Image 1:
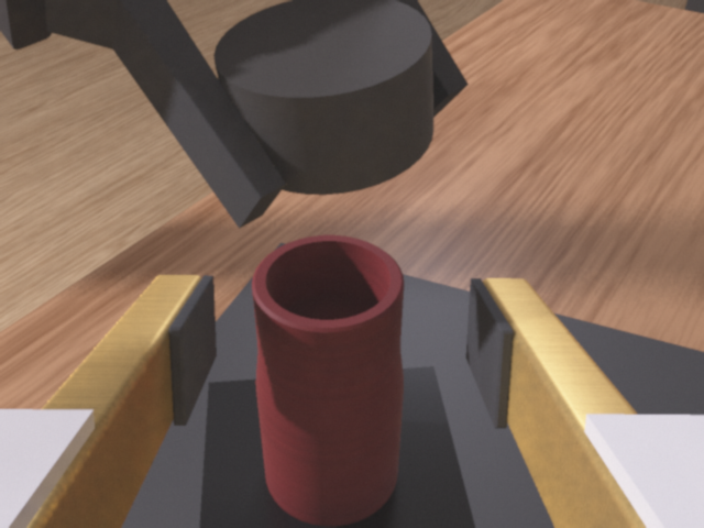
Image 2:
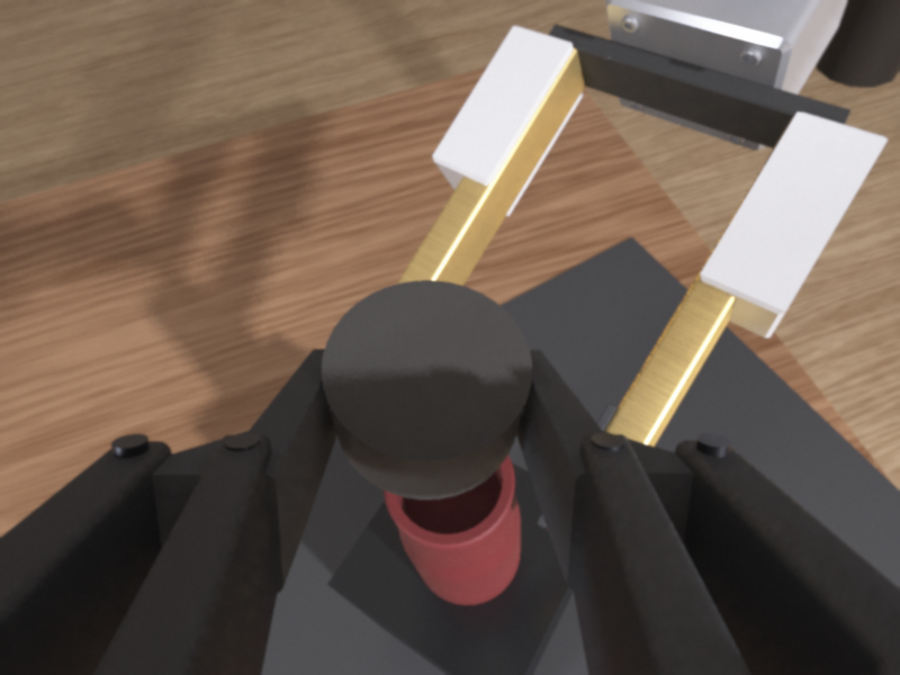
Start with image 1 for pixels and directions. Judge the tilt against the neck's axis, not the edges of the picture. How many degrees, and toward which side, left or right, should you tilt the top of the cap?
5.9 degrees, right
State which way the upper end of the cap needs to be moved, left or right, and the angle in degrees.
Right, 5.9 degrees
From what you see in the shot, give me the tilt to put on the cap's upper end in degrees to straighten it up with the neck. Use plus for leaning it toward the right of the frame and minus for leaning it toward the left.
5.9°
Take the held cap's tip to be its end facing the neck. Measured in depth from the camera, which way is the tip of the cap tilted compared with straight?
Away from the camera
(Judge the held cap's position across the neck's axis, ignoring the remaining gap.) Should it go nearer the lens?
No
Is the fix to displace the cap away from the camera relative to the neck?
Yes
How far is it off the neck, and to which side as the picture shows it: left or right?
1.8 mm to the right
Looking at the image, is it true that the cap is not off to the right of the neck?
No
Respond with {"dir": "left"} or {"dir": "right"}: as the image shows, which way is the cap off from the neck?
{"dir": "right"}
